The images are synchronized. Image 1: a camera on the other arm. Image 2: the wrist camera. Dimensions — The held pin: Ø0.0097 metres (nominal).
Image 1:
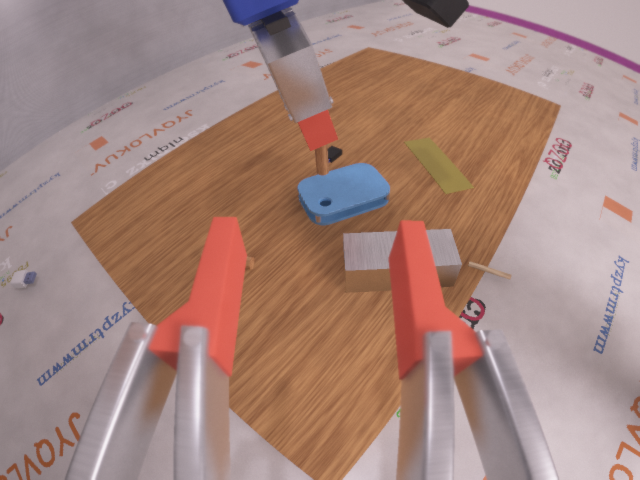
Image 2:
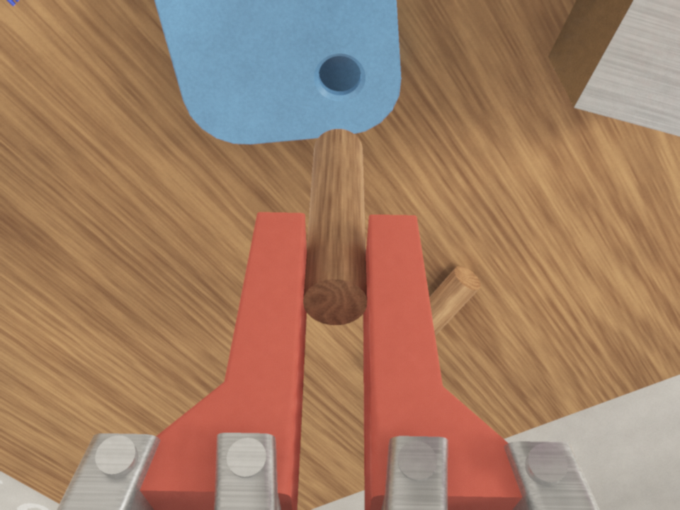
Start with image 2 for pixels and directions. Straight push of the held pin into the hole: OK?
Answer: Yes. It's lined up and straight, so push it straight in.
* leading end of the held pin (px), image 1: (322, 171)
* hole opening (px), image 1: (325, 201)
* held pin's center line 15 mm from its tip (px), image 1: (321, 155)
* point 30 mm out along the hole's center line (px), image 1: (323, 173)
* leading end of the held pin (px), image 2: (338, 150)
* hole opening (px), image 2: (339, 78)
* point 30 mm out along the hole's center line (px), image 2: (338, 146)
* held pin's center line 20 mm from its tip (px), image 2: (337, 210)
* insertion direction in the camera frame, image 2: [0.01, -0.65, 0.76]
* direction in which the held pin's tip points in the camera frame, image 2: [0.01, -0.65, 0.76]
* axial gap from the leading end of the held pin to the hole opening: 31.4 mm
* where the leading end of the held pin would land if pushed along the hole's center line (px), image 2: (339, 78)
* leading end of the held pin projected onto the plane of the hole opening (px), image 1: (325, 201)
